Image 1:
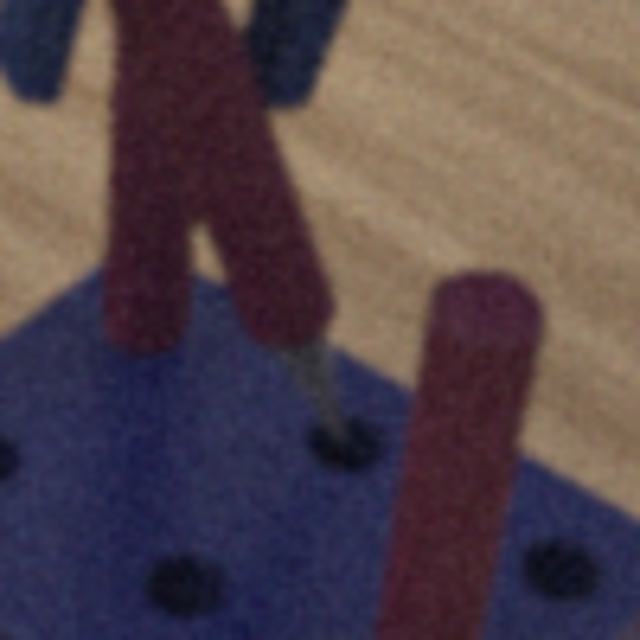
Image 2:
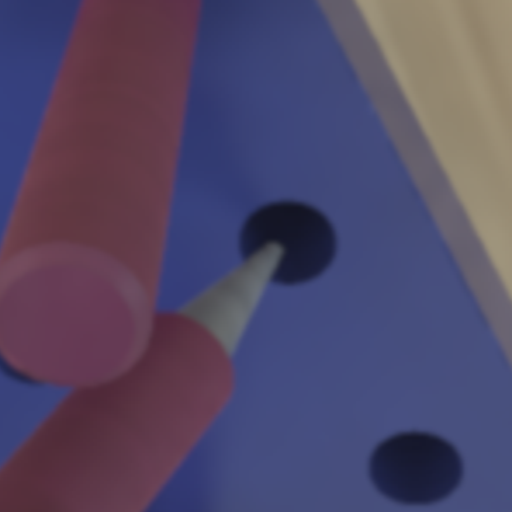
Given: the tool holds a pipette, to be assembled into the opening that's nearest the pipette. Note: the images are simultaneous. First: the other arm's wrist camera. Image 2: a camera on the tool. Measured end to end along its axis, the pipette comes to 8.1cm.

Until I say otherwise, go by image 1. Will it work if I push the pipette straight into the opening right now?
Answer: Not yet. Swing the pipette's back end 18° right and 11° away from the camera, pivoting on its tip. Shift the pipette 1.1 mm right. Then push it straight in.

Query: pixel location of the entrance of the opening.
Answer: x=346, y=444

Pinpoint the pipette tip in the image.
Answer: x=337, y=436

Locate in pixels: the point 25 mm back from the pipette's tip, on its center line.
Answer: x=285, y=299

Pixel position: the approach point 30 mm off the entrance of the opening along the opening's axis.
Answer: x=373, y=245

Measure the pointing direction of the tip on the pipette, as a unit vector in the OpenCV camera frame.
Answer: [0.31, 0.47, 0.83]

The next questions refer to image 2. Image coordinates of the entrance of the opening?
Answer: x=287, y=243

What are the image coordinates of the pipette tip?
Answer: x=274, y=250

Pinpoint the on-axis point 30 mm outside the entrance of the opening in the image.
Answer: x=284, y=418

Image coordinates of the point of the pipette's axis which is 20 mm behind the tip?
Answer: x=191, y=348

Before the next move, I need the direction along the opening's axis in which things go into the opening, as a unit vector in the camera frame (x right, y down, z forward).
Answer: [0.21, -0.45, 0.87]

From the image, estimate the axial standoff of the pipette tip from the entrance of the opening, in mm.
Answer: 1.6

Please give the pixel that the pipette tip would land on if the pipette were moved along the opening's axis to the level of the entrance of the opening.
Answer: x=274, y=242

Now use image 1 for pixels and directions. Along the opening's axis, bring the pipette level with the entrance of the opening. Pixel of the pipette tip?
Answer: x=336, y=446

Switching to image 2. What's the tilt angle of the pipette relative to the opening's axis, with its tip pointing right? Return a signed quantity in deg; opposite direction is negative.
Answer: 21

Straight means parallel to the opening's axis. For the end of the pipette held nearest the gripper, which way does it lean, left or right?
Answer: left
